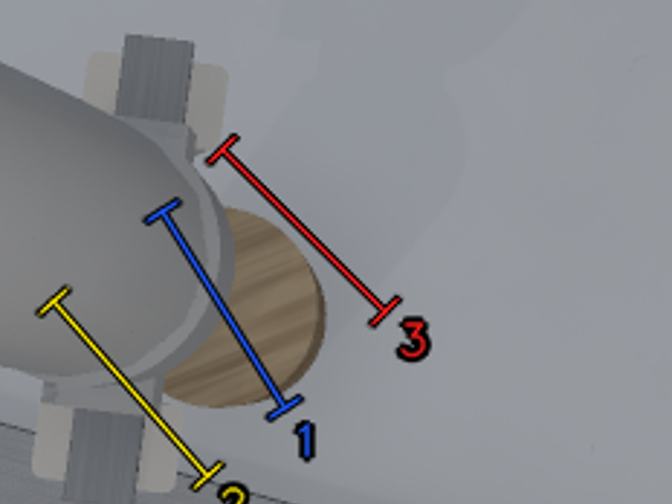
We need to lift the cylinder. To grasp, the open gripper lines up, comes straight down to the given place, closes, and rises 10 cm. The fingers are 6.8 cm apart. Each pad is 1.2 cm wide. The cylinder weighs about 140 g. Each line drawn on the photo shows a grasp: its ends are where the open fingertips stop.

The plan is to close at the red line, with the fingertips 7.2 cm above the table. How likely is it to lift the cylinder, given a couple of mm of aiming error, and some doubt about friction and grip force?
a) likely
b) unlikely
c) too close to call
b
